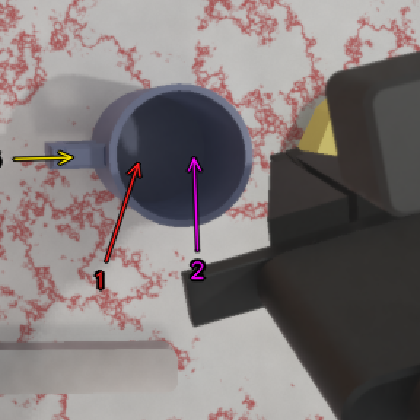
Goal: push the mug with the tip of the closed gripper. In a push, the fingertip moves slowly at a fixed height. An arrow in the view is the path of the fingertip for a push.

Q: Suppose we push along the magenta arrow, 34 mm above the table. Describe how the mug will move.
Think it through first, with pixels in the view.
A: The push goes from (197, 250) to (194, 158).
In the view, it goes mostly up.
The center of mass is at (149, 151).
The push's line passes right of the center of mass.
Pushing up, right of the center of mass, turns it counterclockwise.
Answer: It slides, and turns counterclockwise by about 25° (seen from above).
